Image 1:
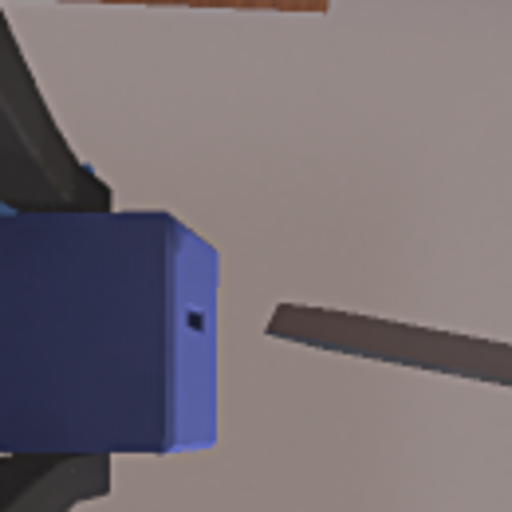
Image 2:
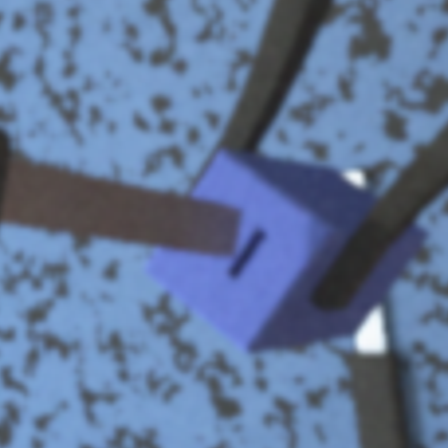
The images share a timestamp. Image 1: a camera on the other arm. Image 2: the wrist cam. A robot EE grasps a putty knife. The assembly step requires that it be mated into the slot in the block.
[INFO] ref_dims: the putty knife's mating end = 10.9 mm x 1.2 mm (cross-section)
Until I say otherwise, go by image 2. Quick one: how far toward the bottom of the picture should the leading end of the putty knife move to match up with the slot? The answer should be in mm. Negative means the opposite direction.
4.2
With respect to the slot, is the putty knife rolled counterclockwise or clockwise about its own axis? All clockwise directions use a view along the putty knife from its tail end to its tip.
Counterclockwise
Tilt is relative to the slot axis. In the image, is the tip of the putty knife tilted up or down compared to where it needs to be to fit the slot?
down
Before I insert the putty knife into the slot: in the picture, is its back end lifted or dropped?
Lifted
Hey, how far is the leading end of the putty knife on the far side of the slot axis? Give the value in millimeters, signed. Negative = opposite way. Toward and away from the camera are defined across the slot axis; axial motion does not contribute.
-2.5
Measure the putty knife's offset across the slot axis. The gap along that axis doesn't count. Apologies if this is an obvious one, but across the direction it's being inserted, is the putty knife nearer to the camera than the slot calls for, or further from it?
nearer
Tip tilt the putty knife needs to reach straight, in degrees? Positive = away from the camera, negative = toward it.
+10°
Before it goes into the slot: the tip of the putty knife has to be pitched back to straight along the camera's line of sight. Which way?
Away from the lens
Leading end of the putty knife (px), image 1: [271, 317]
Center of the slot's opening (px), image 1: [196, 318]
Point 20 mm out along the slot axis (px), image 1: [341, 318]
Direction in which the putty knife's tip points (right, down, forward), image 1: [-0.97, -0.20, 0.12]
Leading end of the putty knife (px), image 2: [238, 233]
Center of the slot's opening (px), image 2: [247, 253]
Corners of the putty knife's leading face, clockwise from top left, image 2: [241, 209], [243, 209], [235, 257], [232, 256]
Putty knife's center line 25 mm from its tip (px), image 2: [165, 220]
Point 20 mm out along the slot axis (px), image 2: [208, 253]
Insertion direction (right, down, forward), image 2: [0.58, 0.01, 0.82]
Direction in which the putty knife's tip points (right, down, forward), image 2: [0.71, 0.10, 0.70]
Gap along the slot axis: 11.2 mm
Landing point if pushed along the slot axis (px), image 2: [258, 234]
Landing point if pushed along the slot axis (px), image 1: [189, 318]
